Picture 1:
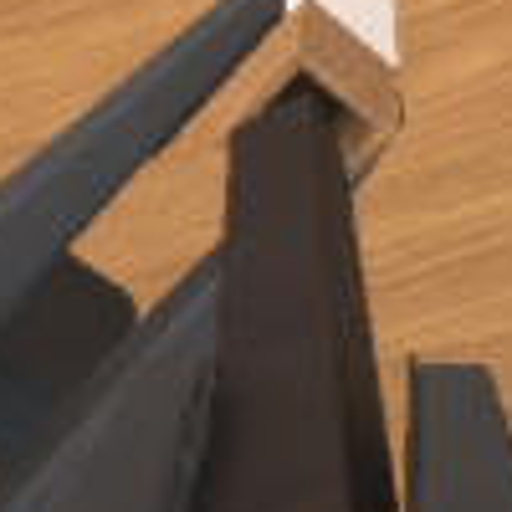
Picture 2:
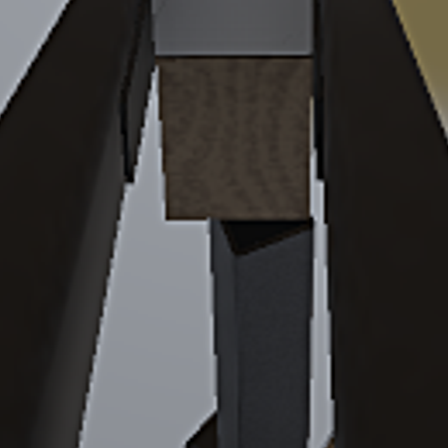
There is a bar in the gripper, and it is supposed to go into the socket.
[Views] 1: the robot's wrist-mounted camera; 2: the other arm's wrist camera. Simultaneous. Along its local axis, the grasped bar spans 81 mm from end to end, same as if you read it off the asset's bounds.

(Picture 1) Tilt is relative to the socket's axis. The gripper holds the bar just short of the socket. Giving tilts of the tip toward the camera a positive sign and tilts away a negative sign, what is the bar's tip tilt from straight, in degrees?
-4°
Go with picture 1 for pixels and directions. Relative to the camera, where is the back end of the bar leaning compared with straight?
Toward the camera
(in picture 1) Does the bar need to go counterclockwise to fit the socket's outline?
Yes
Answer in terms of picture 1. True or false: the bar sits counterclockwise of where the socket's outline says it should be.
False.
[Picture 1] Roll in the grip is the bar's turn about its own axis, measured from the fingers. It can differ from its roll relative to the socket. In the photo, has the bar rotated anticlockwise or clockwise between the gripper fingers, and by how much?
It has rotated 27° anticlockwise between the fingers.
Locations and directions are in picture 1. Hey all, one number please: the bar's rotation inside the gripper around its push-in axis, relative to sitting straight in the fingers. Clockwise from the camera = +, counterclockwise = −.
-27°
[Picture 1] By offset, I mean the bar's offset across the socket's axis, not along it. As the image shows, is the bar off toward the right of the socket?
No
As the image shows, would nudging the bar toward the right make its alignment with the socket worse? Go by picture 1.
No
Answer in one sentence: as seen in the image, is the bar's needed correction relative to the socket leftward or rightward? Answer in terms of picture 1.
Its needed correction is rightward.
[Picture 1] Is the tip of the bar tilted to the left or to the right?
The tip is tilted to the left.
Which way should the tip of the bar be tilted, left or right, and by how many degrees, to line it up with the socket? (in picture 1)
Right, 3 degrees
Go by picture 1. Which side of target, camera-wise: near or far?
Near.
